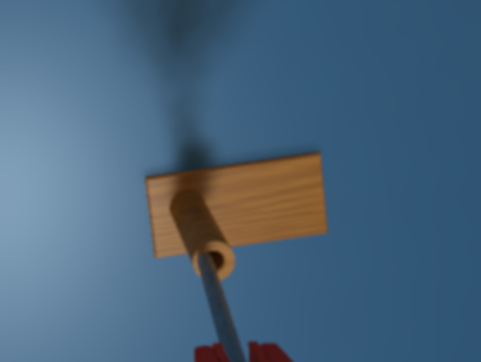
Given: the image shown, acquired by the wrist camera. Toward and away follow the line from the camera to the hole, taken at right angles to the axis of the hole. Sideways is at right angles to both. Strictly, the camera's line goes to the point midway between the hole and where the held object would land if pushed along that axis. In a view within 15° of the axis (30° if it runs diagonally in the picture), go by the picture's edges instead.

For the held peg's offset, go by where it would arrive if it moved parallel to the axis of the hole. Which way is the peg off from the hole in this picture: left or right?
left

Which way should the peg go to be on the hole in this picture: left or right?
right

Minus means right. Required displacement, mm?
-2 mm

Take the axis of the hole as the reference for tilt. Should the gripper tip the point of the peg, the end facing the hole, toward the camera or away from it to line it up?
Toward the camera

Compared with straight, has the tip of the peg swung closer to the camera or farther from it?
farther

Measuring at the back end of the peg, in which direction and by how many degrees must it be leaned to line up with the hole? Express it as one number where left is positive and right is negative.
-4°

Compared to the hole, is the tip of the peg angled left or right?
Right.

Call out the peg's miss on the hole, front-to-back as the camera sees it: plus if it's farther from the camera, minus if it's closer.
-3 mm

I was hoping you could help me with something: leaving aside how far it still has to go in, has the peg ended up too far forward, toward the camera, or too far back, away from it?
forward

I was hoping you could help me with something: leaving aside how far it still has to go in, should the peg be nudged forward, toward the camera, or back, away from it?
back
